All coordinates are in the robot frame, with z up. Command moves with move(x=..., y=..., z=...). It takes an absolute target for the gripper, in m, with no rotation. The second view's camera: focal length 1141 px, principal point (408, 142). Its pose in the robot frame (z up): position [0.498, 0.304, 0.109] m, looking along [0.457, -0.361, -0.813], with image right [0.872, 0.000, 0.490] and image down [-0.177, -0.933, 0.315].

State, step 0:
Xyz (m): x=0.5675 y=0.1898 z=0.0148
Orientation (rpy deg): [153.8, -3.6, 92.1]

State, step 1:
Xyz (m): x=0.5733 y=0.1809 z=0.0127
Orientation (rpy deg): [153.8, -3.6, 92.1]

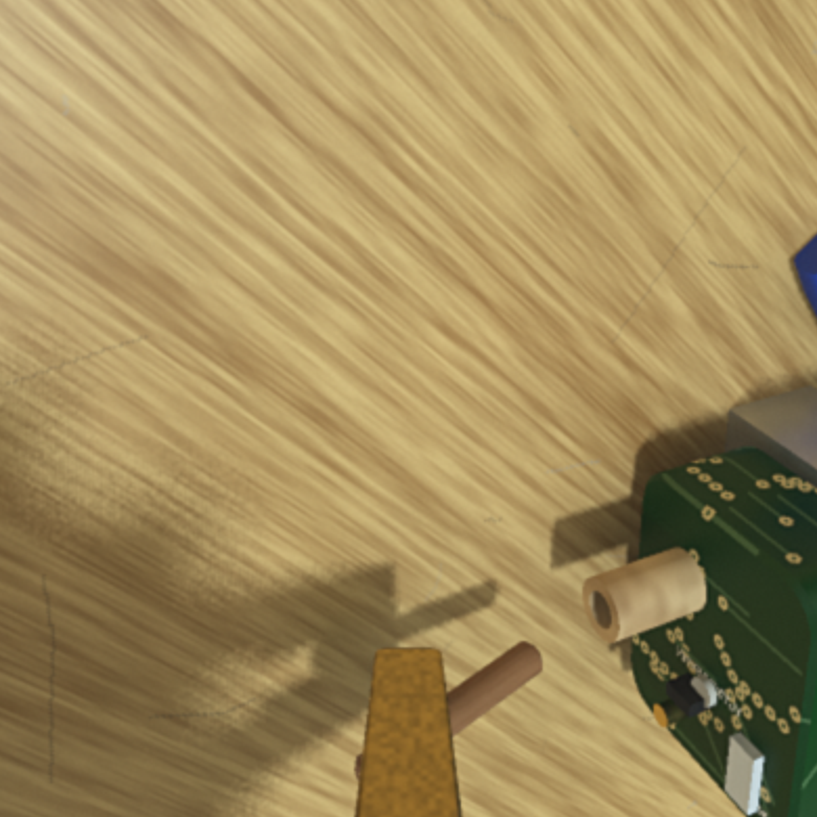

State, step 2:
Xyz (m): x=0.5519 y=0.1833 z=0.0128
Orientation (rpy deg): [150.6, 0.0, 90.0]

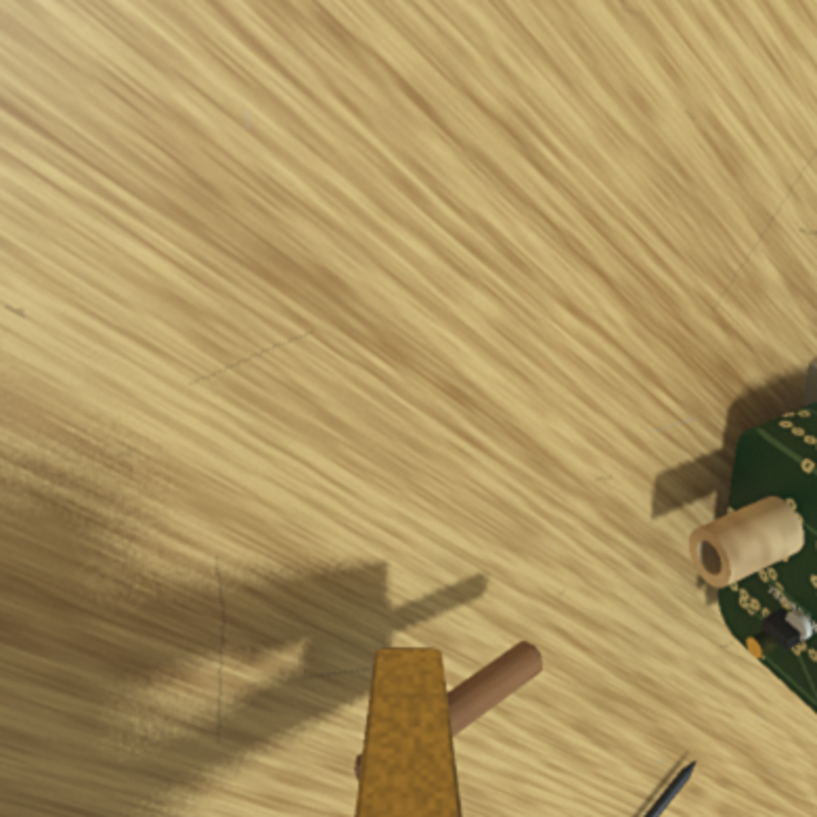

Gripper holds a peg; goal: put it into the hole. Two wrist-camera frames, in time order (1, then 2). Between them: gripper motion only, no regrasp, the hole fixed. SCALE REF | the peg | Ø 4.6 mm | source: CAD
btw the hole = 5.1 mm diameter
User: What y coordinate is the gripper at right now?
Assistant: 0.1833
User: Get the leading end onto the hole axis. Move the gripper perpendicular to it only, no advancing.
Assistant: move(x=0.5519, y=0.1863, z=0.0129)
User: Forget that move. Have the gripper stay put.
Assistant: move(x=0.5519, y=0.1833, z=0.0128)
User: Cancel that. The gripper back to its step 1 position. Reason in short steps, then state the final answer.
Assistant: Now at x=0.5519 y=0.1833 z=0.0128
Move by x=0.0214 y=-0.0024 z=-0.0001
x: 0.5519 + 0.0214 = 0.5733
y: 0.1833 - 0.0024 = 0.1809
z: 0.0128 - 0.0001 = 0.0127
=> move(x=0.5733, y=0.1809, z=0.0127)
